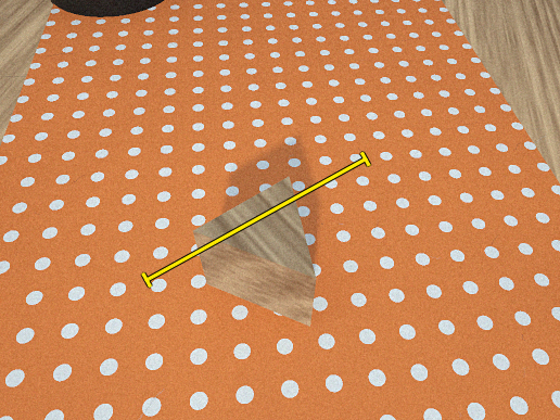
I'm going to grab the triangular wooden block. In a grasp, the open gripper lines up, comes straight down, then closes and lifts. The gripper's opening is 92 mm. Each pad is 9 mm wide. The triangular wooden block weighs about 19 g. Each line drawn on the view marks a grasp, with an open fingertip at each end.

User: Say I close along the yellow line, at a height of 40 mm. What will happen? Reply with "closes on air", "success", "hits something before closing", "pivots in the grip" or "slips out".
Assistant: closes on air
